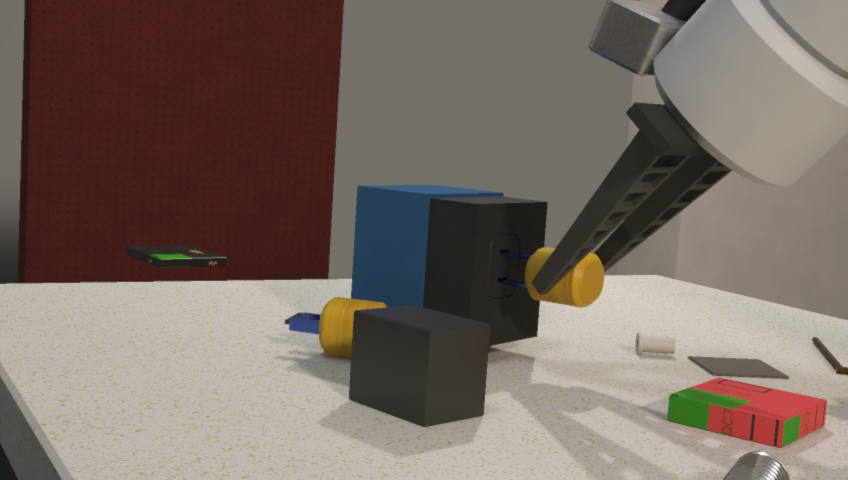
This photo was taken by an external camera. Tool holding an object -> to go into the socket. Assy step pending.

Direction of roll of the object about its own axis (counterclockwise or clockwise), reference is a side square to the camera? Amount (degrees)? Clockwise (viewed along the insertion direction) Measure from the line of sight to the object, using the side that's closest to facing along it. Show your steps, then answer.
Across its tip, its midline runs from [506, 283] to [508, 252]
Square to the camera, that would run from [504, 283] to [509, 252]
So it's rolled about 10° counterclockwise
Answer: counterclockwise, 10 degrees

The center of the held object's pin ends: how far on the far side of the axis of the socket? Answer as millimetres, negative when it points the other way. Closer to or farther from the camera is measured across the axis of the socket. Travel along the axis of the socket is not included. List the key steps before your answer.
Tip at [507, 268], socket at [504, 266]
Gap along the axis ≈ 1.4 mm
Pushed straight in, it lands at [504, 267]
Its miss has a component of 0.6 px to the far side
Scale that way ≈ 1.25 px/mm
Offset = 0.6 / 1.25 = 0.5 mm
Answer: 0.5

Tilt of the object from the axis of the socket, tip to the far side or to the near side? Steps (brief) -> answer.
If it were straight, the object would be seen about 55° from end-on
It's seen about 59° from end-on
Its tail end leans 59 - 55 = 4° to the far side, so its tip points to the near side
Answer: near side

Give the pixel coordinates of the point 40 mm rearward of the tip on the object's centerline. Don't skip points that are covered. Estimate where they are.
[585, 280]

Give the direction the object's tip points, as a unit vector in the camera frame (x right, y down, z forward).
[-0.81, -0.12, 0.58]

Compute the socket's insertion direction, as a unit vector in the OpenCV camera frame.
[-0.77, -0.12, 0.63]
